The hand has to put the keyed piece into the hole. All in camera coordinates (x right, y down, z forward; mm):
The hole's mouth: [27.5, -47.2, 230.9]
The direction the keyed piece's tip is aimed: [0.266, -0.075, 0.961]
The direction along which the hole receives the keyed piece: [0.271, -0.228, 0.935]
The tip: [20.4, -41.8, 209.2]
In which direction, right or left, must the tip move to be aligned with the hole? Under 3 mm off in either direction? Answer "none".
none
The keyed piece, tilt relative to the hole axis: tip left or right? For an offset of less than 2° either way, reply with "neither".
neither
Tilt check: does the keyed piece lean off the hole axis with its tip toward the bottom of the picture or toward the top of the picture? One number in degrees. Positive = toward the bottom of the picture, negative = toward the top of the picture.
8.9
